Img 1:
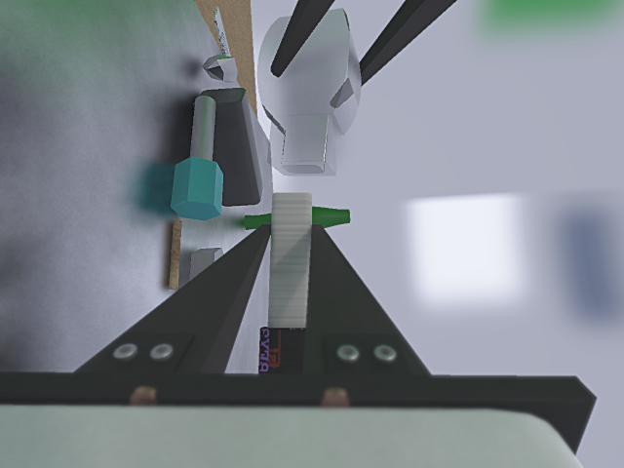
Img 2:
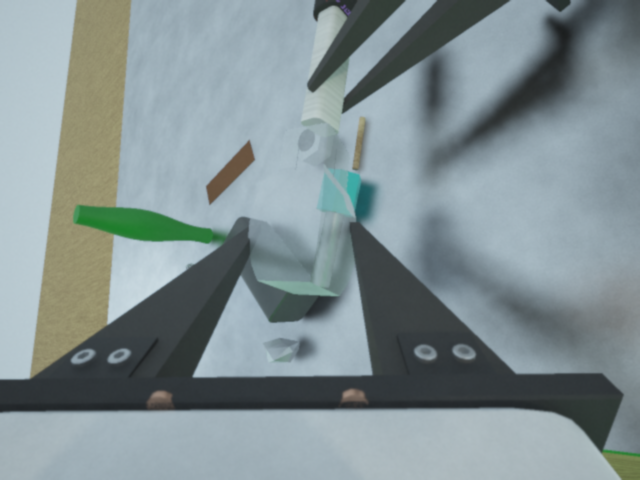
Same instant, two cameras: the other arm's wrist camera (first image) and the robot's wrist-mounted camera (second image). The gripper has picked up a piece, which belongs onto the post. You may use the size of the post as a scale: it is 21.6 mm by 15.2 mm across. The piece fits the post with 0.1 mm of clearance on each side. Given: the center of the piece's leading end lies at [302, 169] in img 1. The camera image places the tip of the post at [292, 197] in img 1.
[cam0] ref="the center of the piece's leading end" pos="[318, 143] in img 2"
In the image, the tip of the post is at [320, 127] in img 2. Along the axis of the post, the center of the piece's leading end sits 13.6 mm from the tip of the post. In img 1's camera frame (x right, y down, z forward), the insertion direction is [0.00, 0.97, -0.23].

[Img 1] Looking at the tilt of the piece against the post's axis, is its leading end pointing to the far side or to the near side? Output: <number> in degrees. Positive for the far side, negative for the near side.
8.1
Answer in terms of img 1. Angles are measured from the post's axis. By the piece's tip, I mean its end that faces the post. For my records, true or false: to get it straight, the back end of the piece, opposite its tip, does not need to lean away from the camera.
False
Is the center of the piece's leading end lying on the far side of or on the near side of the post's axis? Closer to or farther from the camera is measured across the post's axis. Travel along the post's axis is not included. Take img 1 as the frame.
Near side
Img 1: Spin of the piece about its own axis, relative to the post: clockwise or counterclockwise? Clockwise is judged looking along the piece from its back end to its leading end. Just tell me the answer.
Clockwise
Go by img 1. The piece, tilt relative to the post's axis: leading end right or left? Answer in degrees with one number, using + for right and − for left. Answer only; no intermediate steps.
-4.9
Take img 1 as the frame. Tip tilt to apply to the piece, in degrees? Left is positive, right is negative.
-4.9°
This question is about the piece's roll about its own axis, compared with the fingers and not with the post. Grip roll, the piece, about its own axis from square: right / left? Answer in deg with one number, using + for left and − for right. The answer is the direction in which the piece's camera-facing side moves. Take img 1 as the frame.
-21.6
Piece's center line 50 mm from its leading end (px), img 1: [311, 82]
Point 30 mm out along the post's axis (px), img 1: [293, 147]
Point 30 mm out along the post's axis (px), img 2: [312, 176]
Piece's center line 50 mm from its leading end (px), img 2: [308, 228]
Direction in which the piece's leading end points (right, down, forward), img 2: [0.11, -0.95, 0.29]
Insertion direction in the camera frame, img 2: [0.15, -0.98, 0.13]
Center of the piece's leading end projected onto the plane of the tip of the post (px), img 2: [322, 120]
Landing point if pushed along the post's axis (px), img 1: [302, 192]
